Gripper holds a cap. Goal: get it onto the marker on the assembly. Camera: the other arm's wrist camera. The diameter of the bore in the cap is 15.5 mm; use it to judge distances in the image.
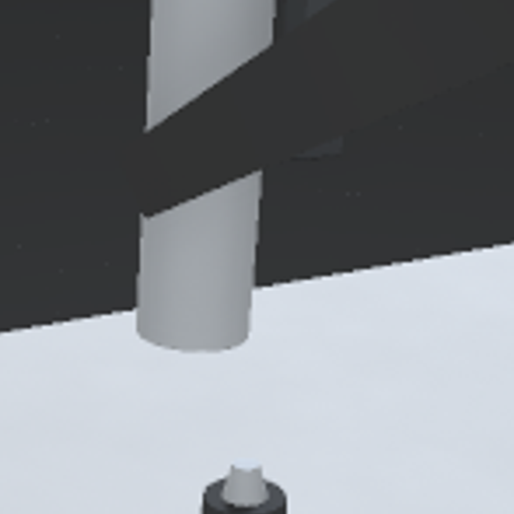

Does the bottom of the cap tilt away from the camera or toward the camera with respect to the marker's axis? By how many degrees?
Toward, 4°

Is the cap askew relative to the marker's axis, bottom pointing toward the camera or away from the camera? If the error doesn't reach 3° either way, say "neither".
Toward

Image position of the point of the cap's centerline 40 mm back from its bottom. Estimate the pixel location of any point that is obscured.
(209, 69)

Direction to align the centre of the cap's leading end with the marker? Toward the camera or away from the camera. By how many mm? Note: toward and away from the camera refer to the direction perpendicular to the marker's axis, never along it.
Toward, 5.5 mm

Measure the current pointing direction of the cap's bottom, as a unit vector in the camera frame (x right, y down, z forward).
[-0.04, 0.90, 0.44]

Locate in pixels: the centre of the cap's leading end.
(192, 333)

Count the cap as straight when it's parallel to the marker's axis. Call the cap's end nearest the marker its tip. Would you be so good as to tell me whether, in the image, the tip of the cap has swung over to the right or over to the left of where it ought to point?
It has swung 2° over to the left.

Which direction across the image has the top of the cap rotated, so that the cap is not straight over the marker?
Right

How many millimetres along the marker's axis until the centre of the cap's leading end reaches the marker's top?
19.3 mm

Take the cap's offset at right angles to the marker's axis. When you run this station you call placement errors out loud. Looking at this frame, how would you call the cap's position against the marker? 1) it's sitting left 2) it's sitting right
1

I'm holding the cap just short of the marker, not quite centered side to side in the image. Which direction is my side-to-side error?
Leftward.

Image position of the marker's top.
(246, 463)

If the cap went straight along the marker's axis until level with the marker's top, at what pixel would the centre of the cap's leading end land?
(189, 445)
